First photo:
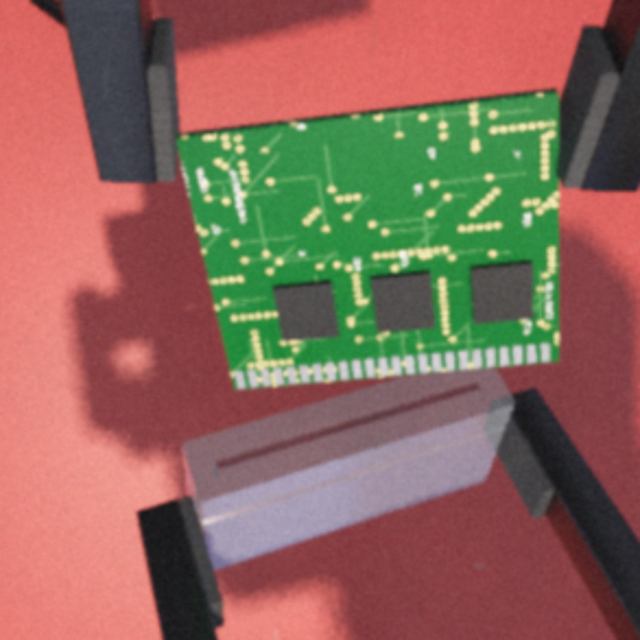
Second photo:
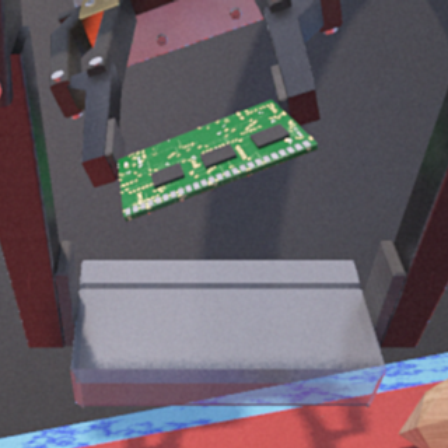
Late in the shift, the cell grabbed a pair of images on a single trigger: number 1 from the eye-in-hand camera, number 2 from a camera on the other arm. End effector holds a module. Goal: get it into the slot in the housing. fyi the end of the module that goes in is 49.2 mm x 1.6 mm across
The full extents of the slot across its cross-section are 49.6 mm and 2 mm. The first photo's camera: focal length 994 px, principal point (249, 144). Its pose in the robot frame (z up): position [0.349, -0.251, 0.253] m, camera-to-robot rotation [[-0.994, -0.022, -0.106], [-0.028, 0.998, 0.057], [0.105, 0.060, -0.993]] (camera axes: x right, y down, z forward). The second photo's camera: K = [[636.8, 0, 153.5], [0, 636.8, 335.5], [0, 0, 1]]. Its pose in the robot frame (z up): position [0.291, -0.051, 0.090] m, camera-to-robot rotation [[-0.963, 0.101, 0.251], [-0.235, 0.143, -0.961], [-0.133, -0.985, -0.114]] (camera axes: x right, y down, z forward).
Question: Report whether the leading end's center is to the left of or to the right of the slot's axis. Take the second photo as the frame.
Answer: Right
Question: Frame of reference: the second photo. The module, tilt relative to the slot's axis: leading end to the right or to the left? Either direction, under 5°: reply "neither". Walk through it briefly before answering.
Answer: Leading end at (219, 183)
30 mm back along its center line: (201, 148)
If it were straight, that would be at (212, 118)
The difference has a component of 13.2 px to the left
At about 3.63 px/mm, that's 13.2 / 3.63 = 3.6 mm
Its rear end leans asin(3.6 / 30) = 7° that way, so its leading end points to the right
Answer: Right
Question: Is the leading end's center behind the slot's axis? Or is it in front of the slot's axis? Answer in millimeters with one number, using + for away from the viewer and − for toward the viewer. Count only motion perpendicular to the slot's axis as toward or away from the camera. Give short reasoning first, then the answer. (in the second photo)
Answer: The second photo: leading end at (219, 183), slot at (216, 279)
The first photo: leading end at (393, 372), slot at (351, 423)
Let g be the gap along the axis, d the offset away from the second photo's camera, and s the offset to the right in the second photo
s ≈ 3.0 mm
In the second photo it looks 22.8 mm out along the axis: 0.7 g - 0.72 d + 0.01 s = 22.8
In the first photo it looks 8.5 mm out along the axis: 0.49 g + 0.81 d + 0.32 s = 8.5
Solving: g = 26.0 mm, d = -6.4 mm
Answer: -6.4
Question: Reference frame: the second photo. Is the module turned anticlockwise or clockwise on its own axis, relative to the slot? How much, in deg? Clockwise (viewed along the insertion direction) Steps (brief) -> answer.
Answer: Across its leading end, its midline runs from (126, 218) to (315, 147)
Matched to the slot, that would run from (120, 187) to (317, 180)
So it's rolled about 19° clockwise
Answer: Clockwise, 19°
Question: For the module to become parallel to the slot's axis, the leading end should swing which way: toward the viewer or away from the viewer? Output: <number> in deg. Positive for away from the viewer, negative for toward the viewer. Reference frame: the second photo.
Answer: 16
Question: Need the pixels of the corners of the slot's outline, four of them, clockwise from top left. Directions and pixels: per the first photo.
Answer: (215, 458), (474, 379), (480, 389), (218, 469)
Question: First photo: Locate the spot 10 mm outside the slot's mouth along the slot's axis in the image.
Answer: (355, 393)
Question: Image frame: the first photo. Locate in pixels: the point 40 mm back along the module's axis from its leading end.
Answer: (367, 154)
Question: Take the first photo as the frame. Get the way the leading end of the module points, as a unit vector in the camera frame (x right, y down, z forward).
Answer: [0.16, 0.84, 0.51]
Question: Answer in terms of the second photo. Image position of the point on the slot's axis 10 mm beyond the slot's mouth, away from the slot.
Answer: (213, 249)
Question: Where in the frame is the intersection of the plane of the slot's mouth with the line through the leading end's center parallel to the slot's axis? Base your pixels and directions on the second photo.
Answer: (227, 256)
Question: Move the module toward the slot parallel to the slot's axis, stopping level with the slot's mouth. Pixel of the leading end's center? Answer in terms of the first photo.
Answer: (377, 454)
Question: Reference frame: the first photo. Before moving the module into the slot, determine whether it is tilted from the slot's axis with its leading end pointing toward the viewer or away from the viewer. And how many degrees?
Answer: Toward, 12°
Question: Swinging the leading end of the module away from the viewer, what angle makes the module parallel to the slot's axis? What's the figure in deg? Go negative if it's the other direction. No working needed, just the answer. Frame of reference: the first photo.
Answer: 12
